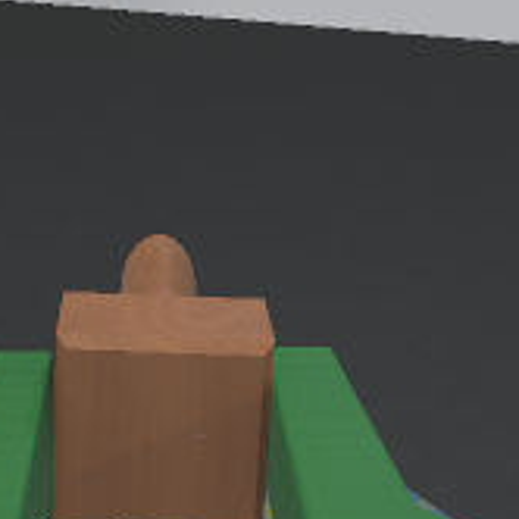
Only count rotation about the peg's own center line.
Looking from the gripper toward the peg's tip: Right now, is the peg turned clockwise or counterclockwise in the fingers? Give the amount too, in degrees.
Clockwise, 3.2°
